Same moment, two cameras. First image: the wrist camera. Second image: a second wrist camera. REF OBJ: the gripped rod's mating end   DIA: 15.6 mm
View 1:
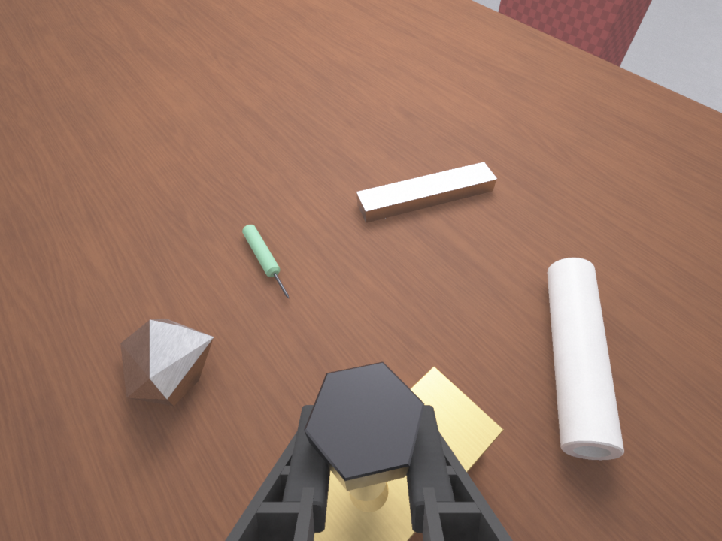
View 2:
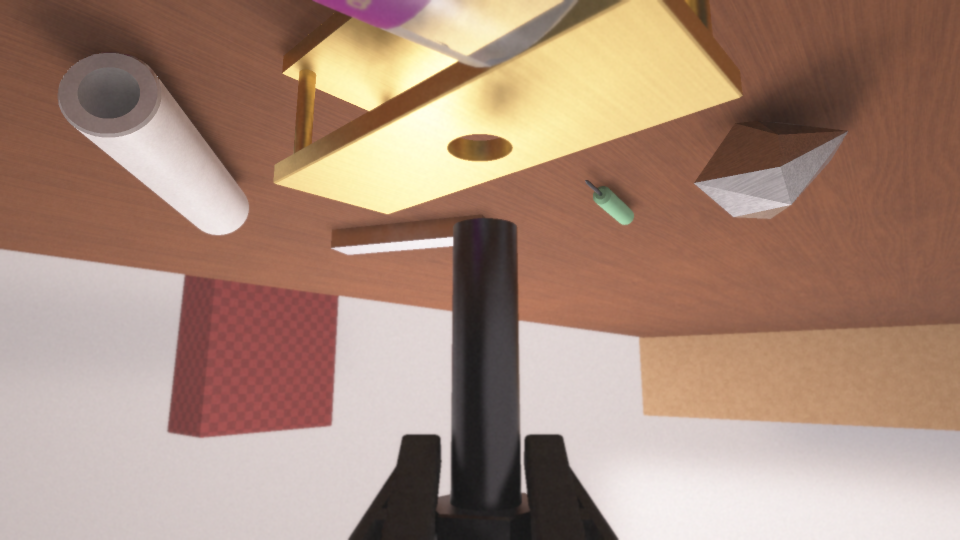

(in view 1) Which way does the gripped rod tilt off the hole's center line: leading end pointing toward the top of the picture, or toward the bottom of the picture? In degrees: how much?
1° up
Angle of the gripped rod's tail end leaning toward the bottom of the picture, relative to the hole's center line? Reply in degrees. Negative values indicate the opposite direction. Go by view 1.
1
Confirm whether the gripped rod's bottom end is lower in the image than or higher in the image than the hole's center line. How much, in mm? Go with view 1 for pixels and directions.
0.8 mm higher
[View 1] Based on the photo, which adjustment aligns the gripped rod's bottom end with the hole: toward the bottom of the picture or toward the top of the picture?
down
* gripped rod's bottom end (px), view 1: (365, 477)
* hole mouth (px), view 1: (368, 489)
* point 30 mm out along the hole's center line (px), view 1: (369, 474)
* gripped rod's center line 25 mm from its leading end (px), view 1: (365, 463)
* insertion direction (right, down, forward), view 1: [0.00, 0.59, 0.80]
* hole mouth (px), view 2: (479, 148)
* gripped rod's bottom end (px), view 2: (485, 227)
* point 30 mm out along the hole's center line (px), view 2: (479, 267)
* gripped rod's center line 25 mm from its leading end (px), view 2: (485, 331)
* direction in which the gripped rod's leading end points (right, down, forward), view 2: [0.00, -0.98, 0.21]
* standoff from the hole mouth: 20.1 mm
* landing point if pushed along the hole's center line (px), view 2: (484, 149)
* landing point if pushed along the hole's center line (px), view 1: (365, 487)
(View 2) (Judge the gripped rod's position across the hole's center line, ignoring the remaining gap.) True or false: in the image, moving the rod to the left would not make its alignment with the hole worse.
True
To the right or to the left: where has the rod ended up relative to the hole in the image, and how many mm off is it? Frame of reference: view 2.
To the right, 1.2 mm
